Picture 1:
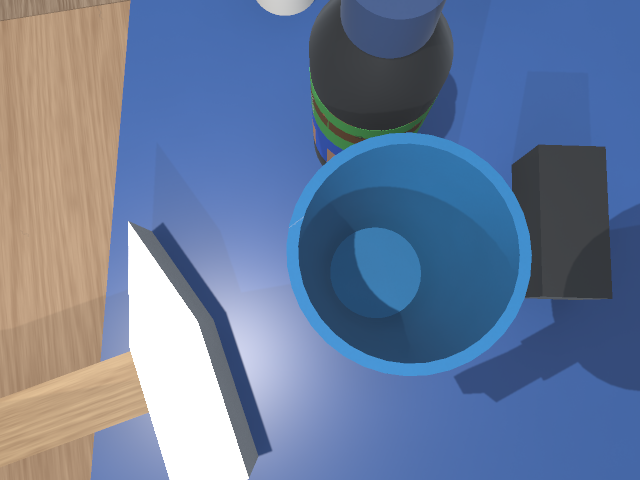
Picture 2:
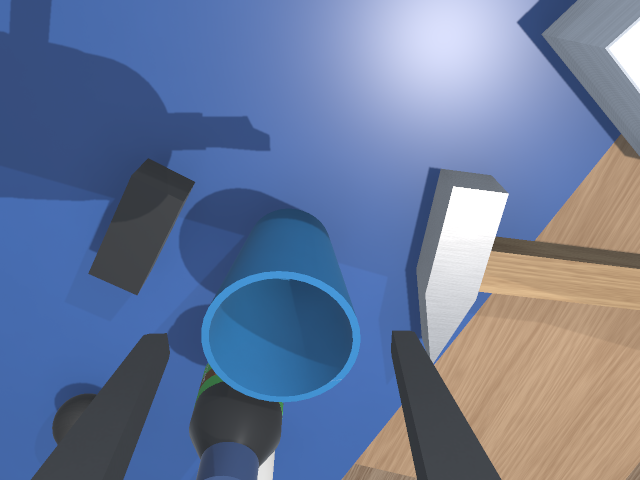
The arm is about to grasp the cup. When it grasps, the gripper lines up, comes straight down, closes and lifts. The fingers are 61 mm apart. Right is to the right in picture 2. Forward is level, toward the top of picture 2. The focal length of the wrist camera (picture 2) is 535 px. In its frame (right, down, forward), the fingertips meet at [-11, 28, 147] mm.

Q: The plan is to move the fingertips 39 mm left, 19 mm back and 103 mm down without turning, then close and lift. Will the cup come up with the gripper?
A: No.

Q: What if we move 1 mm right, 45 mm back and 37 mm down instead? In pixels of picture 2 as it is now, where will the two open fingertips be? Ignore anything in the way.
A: [209, 382] and [373, 380]

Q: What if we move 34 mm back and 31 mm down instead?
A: [201, 370] and [374, 368]
